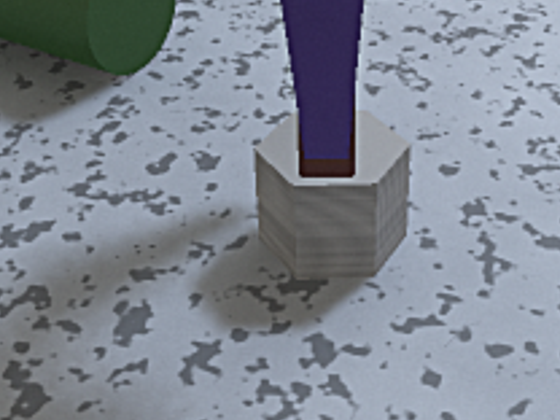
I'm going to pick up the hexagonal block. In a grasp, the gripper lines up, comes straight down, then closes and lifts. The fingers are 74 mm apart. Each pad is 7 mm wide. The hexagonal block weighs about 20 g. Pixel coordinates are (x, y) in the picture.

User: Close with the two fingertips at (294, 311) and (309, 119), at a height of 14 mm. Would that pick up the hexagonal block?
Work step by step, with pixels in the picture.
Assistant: Way in: clear.
The fingers overlap it by 12 mm from their tips.
Width at the pads: 31 mm
Once gripped, the pads press on it head-on.
Weight: about 20 g
Center of mass: (332, 193), 7 mm horizontally from the middle of where it's gripped
The pads can hold that.
Answer: Yes.
